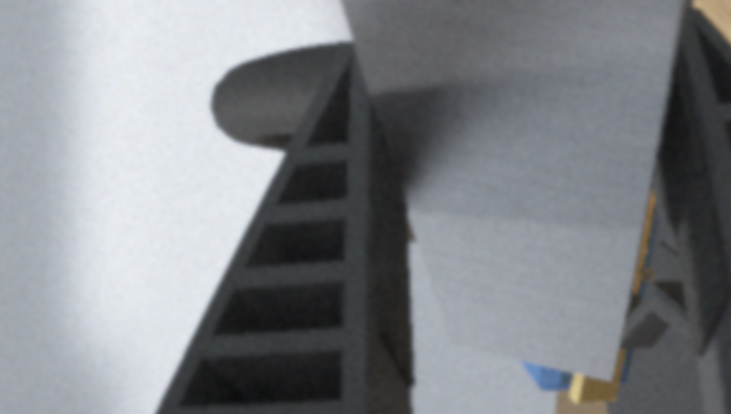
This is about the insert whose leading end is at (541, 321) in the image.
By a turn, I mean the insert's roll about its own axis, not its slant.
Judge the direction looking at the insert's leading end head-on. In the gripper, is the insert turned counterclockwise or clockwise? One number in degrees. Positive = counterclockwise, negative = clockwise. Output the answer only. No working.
20

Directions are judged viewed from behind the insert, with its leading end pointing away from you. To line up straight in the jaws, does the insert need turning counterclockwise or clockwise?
Counterclockwise
